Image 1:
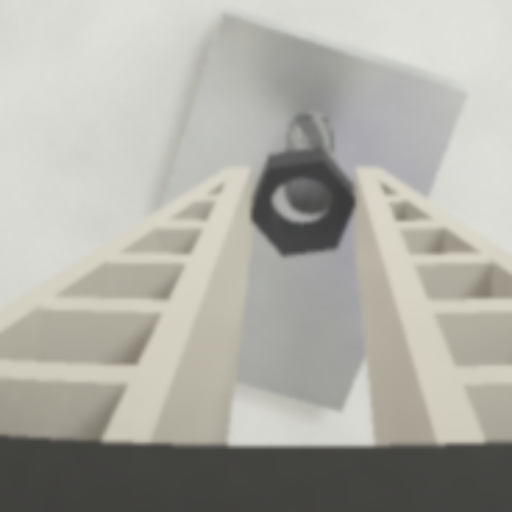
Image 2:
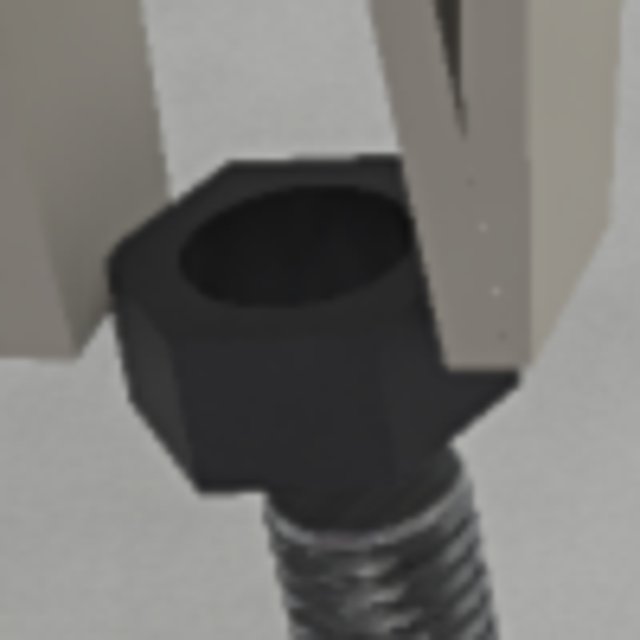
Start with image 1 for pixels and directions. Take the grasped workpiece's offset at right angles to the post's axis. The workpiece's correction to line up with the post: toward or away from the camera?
Away
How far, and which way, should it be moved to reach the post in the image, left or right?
1.5 mm right
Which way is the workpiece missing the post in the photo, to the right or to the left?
It's missing it to the left.
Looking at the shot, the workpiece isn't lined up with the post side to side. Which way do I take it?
Right
